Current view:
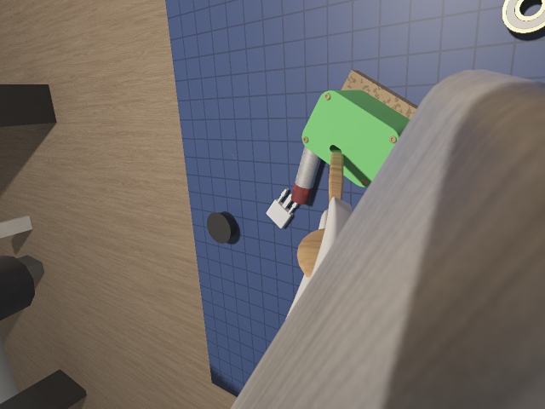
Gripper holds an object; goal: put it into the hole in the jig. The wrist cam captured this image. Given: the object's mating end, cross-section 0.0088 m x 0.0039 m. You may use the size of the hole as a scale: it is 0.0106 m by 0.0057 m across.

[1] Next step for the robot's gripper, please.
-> Swing the object's back end 15.4 degrees up in the image and 22.0 degrees away from the camera, pivoting on its leading end. Roll it 20.2 degrees clockwise, as seen from its back end. Shift the object 2.7 mm up in the image and 1.1 mm away from the camera. Then slide it straight in.
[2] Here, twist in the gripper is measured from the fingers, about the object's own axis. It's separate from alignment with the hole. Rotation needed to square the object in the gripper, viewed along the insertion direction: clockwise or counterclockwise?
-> Clockwise
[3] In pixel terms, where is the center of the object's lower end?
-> (337, 153)
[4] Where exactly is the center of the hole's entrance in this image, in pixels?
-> (335, 150)
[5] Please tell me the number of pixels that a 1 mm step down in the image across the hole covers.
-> 1.4
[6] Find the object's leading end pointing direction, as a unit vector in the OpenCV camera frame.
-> [0.17, -0.41, 0.89]
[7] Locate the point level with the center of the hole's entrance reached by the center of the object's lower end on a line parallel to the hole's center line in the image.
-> (338, 153)
